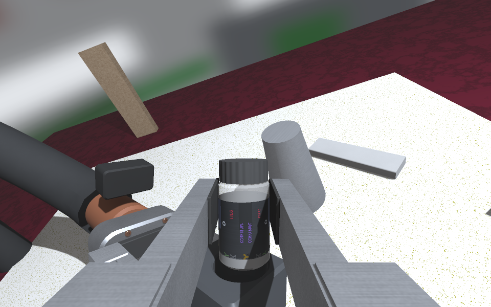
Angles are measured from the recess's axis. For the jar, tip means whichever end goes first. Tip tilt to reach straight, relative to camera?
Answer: 5.9° away from the camera.
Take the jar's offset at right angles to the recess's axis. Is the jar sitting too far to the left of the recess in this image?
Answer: No
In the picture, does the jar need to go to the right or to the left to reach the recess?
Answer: It needs to go to the left.
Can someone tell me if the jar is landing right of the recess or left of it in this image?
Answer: It's landing right of it.
